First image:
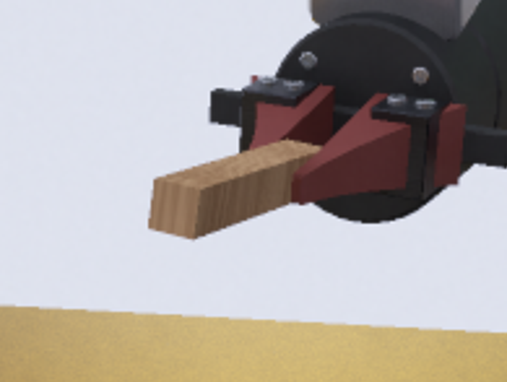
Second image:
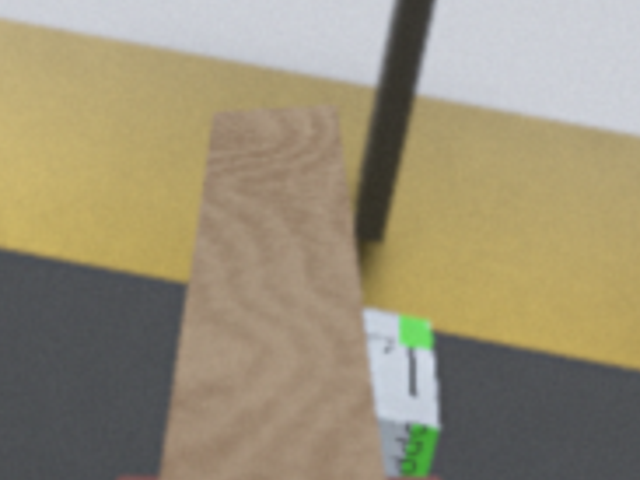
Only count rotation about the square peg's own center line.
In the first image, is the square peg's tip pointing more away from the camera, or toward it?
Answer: Toward
